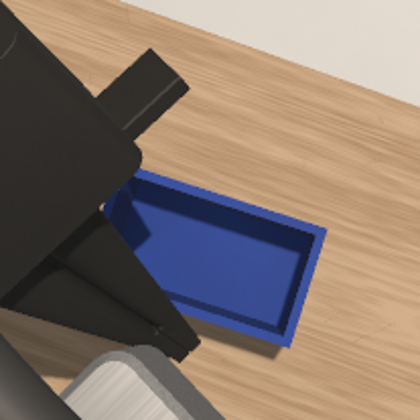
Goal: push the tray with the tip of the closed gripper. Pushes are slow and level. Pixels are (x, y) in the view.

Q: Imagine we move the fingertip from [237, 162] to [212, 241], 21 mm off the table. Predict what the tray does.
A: It slides along with almost no turn.
